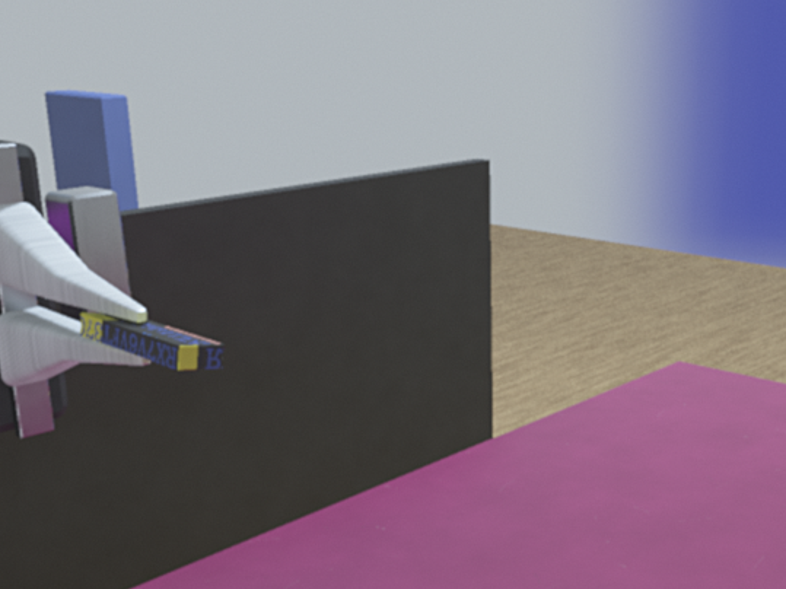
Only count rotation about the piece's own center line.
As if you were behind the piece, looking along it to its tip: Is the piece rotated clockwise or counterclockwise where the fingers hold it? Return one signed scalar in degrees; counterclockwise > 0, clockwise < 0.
10

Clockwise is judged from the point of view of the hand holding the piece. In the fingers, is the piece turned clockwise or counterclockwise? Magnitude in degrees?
Counterclockwise, 10°

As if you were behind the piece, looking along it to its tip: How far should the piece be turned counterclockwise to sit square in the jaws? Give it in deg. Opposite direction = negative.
-10
